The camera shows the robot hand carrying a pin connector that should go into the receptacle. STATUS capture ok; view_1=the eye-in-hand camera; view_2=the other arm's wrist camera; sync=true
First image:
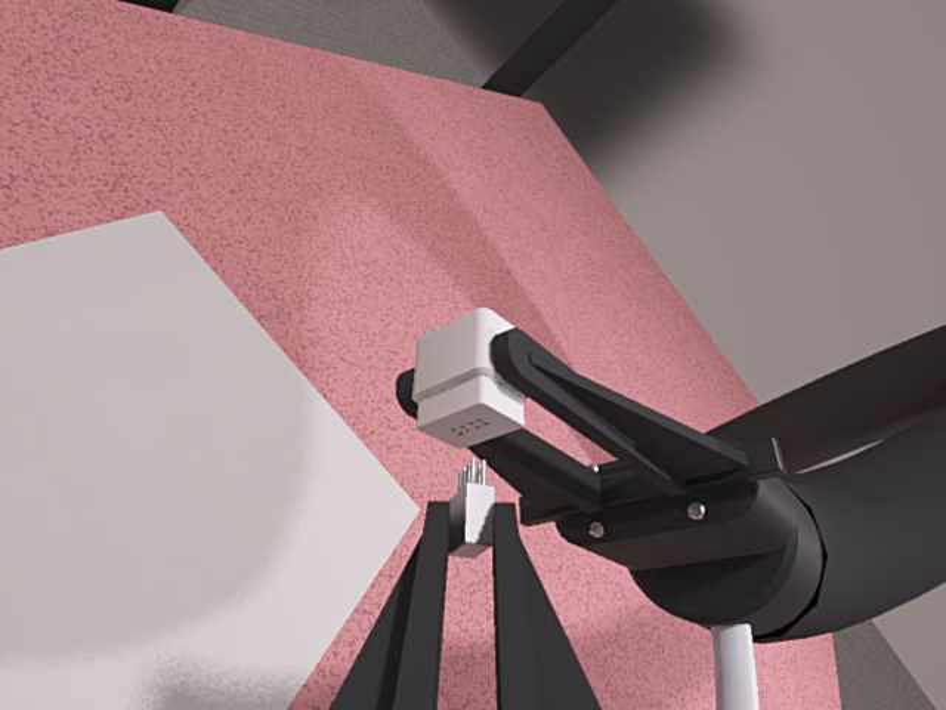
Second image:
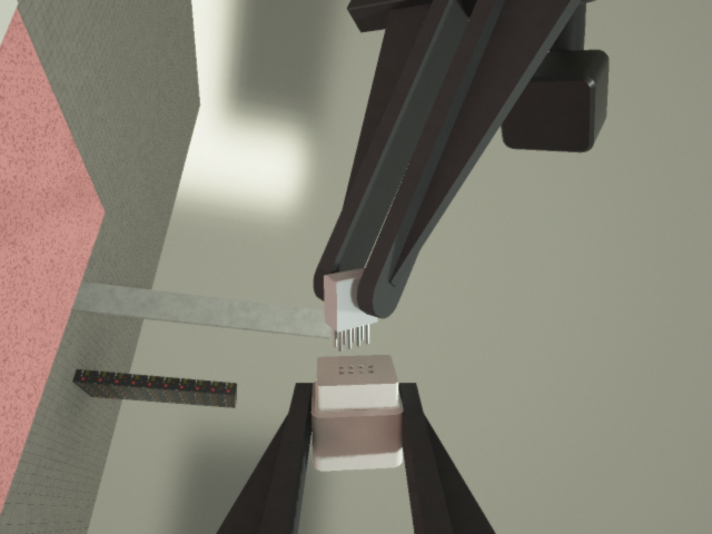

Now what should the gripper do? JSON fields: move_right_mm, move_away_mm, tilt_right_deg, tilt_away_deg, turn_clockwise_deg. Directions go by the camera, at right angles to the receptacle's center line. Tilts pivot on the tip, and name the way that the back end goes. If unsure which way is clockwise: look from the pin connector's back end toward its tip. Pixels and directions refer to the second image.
{"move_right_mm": 1.1, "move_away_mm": 2.5, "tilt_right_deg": 0, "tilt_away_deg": 0, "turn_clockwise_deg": 28}

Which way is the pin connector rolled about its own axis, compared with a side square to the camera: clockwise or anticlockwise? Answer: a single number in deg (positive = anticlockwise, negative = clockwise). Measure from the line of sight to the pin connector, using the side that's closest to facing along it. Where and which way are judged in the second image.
31

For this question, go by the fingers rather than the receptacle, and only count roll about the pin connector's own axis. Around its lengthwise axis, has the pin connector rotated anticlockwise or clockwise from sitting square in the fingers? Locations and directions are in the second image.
clockwise
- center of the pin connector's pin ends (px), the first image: (471, 467)
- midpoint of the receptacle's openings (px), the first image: (469, 427)
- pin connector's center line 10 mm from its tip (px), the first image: (470, 512)
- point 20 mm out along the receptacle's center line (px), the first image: (467, 516)
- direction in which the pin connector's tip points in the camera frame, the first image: [0.02, -0.84, 0.54]
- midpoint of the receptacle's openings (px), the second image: (355, 369)
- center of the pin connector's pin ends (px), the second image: (351, 344)
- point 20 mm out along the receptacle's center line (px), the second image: (355, 295)
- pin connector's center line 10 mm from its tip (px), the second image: (351, 306)
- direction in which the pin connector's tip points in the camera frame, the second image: [0.00, 0.96, 0.29]
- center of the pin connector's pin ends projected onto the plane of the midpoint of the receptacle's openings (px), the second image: (351, 374)
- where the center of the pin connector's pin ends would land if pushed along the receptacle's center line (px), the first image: (472, 432)
